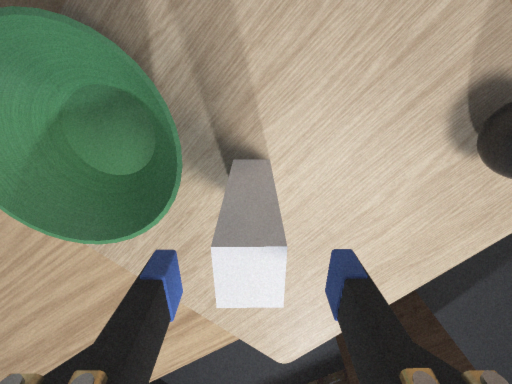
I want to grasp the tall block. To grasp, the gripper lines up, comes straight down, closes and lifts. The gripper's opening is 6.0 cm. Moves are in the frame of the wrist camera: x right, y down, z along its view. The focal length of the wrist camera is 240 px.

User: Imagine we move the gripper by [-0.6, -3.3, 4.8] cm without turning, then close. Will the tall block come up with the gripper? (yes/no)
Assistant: yes
